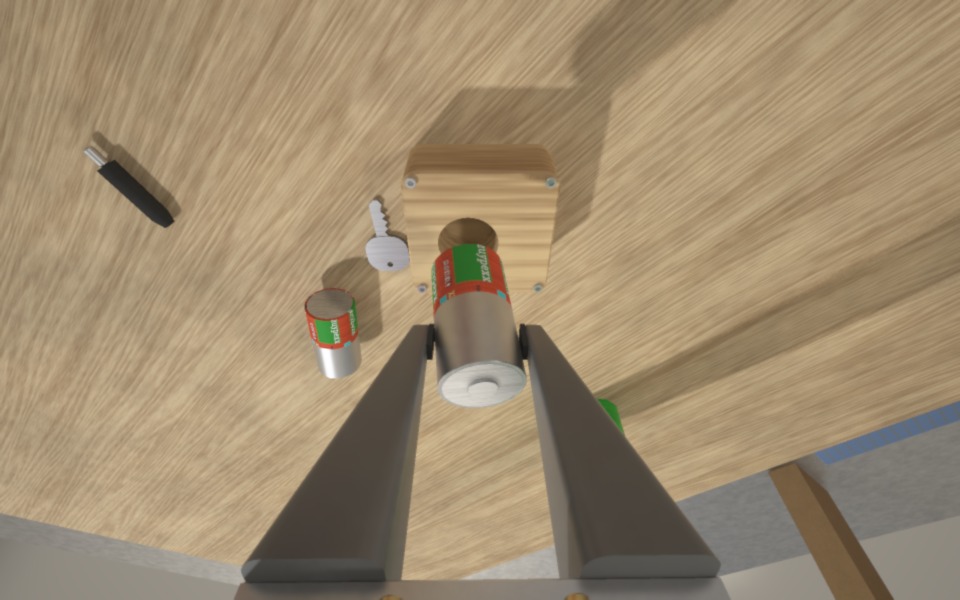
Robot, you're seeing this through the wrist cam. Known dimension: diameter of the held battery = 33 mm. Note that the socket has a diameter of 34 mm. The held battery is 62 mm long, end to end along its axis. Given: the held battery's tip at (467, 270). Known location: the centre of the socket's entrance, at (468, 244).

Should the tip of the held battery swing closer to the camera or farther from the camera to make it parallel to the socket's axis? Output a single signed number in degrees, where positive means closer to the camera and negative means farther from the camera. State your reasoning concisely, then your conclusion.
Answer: If it were straight, the held battery would be seen about 38° from end-on
It's seen about 45° from end-on
Its tail end leans 45 - 38 = 7° farther from the camera, so its tip points closer to the camera
Final answer: -7

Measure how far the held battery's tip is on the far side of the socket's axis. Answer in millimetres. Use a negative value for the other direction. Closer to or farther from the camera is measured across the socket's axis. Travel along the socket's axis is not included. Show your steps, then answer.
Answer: Tip at (467, 270), socket at (468, 244)
Gap along the axis ≈ 44.6 mm
Pushed straight in, it lands at (467, 219)
Its miss has a component of 24.7 px closer to the camera
Scale that way ≈ 1.55 px/mm
Offset = 24.7 / 1.55 = 15.9 mm
Final answer: -15.9

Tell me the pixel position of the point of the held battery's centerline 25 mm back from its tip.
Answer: (472, 312)

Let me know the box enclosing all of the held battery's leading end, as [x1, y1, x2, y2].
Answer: [431, 243, 502, 295]

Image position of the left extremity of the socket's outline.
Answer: (437, 243)

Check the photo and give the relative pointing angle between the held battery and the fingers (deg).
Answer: 18

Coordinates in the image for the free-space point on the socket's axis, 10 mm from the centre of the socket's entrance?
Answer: (468, 254)

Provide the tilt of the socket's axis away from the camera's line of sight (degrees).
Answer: 35

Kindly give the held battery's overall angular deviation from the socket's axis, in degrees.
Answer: 8
